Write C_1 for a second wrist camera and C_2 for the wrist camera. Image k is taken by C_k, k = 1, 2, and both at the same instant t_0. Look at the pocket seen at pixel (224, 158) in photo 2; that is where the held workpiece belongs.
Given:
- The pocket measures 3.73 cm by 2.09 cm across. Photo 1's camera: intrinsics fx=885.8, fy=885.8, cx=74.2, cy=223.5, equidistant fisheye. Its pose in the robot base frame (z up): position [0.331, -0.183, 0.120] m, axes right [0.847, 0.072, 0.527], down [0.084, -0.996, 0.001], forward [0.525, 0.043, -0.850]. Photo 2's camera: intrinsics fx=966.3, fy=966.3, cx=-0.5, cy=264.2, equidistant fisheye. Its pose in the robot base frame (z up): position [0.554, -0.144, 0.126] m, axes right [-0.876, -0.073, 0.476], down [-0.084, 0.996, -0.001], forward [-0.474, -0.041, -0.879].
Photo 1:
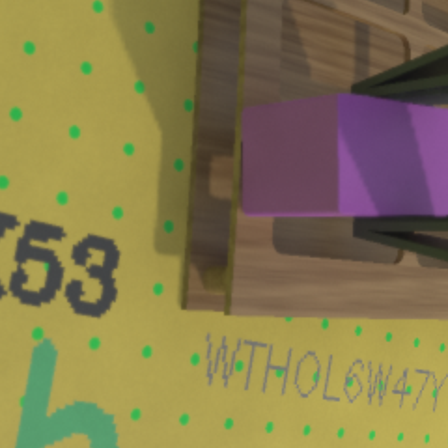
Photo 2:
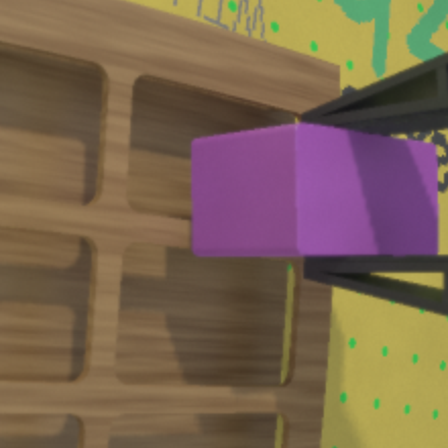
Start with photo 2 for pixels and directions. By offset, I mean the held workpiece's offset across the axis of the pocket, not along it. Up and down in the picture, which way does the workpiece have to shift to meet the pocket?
Up
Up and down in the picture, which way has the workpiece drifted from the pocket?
Down
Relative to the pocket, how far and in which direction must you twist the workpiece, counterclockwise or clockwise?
Twist it 5° clockwise.
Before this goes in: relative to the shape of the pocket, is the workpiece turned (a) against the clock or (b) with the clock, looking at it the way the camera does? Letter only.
a
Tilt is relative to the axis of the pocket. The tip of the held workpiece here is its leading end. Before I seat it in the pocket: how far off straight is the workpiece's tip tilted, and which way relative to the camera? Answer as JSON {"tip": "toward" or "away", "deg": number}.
{"tip": "toward", "deg": 2}
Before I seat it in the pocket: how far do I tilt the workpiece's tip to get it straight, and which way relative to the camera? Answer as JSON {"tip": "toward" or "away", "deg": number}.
{"tip": "away", "deg": 2}
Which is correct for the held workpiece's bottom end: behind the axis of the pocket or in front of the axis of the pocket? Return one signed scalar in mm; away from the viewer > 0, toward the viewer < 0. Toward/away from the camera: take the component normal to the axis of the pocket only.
8
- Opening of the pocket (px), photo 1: (346, 202)
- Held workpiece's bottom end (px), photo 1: (314, 165)
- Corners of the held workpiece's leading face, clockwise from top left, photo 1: (241, 106), (376, 122), (377, 217), (242, 216)
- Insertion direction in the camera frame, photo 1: [-0.53, 0.00, 0.85]
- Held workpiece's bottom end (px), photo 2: (269, 201)
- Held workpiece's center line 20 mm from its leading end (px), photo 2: (366, 194)
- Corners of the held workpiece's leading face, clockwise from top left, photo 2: (190, 138), (335, 154), (337, 257), (191, 256)
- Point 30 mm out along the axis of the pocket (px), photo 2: (371, 140)
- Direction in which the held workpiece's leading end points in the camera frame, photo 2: [-0.50, 0.00, 0.87]
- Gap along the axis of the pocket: 1 mm
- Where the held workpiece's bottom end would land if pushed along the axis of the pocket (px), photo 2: (266, 201)
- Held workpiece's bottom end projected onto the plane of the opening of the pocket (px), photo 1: (312, 165)
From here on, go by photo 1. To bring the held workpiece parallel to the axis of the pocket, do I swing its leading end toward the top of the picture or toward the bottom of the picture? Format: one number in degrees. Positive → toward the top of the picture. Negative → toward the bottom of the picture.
0
